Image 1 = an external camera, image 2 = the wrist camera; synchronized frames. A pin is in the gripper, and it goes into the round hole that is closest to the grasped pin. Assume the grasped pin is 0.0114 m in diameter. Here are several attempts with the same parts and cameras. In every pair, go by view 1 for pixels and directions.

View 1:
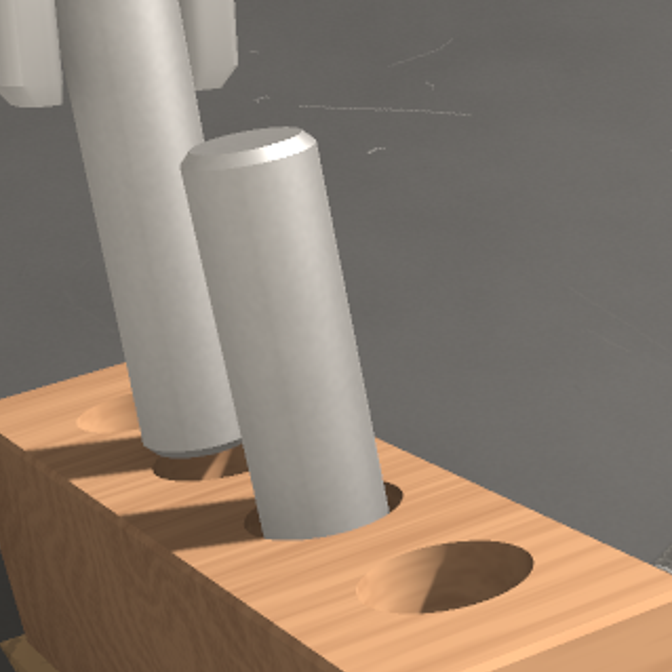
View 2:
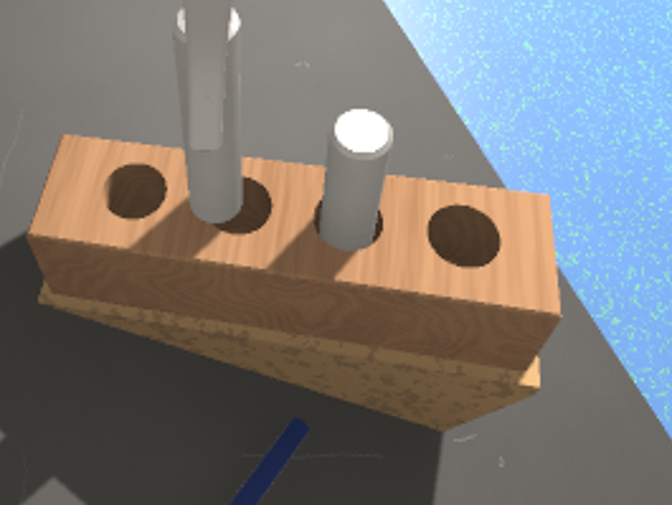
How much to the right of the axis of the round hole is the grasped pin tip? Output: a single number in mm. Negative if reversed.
-2.0

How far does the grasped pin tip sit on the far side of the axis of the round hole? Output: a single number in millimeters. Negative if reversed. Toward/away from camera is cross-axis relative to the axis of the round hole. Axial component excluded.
+4.5

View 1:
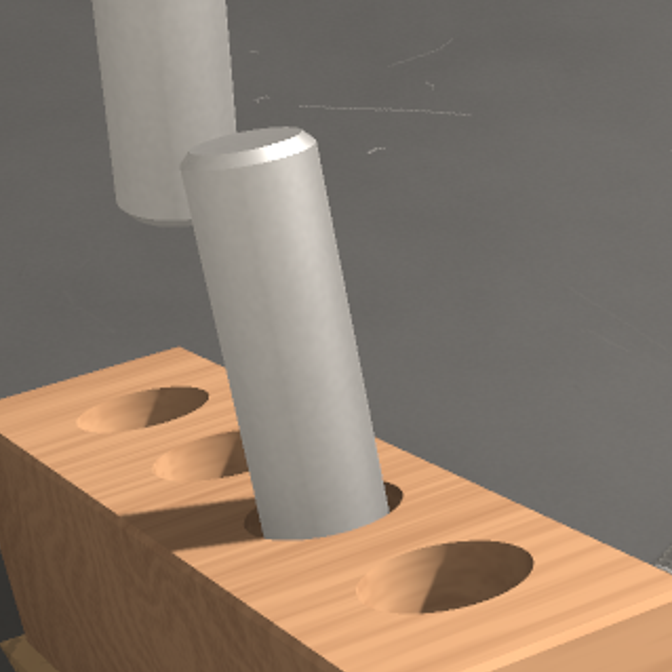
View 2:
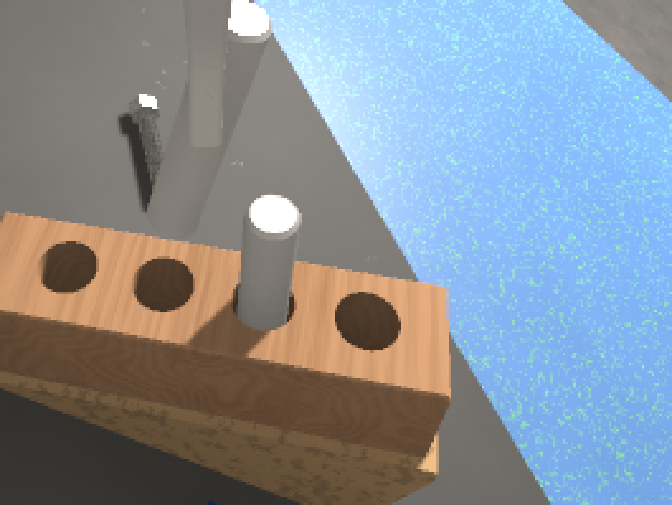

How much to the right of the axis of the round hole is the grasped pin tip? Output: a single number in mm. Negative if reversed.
+1.2

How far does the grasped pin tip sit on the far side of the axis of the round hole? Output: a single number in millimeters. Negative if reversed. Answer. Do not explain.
-2.1
